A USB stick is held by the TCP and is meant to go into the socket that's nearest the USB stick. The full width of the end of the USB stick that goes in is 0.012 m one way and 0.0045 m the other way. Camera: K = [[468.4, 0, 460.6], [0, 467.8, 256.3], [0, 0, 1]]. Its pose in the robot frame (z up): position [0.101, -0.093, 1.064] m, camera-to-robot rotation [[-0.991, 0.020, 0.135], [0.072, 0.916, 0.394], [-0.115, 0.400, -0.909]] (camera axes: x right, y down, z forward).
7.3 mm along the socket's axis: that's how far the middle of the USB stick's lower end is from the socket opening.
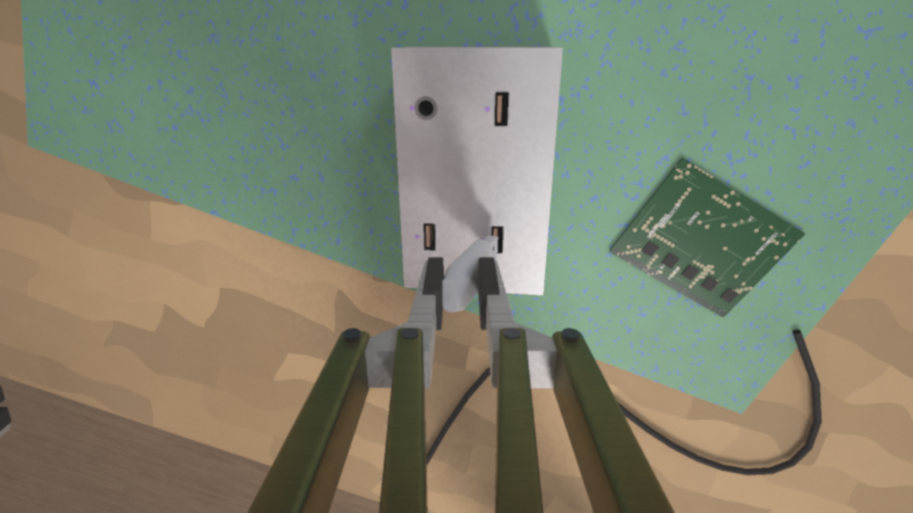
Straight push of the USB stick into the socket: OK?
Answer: No. Swing the USB stick's rear end 16° right, pivoting on its tip. Move the USB stick 1.5 mm right and 1.5 mm closer to the camera. Then guide it straight in.
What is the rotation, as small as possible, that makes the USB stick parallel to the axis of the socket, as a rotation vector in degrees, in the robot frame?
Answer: [-2, -16, 0]
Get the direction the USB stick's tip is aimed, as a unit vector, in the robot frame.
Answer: [-0.27, 0.03, -0.96]
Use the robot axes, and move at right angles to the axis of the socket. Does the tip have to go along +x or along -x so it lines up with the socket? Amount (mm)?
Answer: -x, 1.8 mm
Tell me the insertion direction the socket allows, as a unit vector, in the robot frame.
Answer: [0.00, 0.00, -1.00]
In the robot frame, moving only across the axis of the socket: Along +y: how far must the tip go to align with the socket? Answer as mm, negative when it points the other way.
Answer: -1.2
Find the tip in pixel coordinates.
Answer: (492,249)
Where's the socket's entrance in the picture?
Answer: (497,239)
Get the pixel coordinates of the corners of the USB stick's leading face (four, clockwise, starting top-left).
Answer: (487,235), (497,236), (496,263), (486,261)
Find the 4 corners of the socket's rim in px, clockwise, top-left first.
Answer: (491,225), (503,226), (502,253), (490,253)
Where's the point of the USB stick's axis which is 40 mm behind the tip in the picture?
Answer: (454,289)
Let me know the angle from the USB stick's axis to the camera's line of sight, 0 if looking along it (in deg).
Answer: 28°
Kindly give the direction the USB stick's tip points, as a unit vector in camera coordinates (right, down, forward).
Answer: [0.38, -0.36, 0.85]
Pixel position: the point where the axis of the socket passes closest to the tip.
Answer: (496,246)
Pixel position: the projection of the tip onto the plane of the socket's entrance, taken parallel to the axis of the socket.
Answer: (493,242)
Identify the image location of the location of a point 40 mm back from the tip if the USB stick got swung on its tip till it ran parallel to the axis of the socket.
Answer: (485,294)
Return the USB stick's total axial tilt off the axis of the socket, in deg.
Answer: 16°
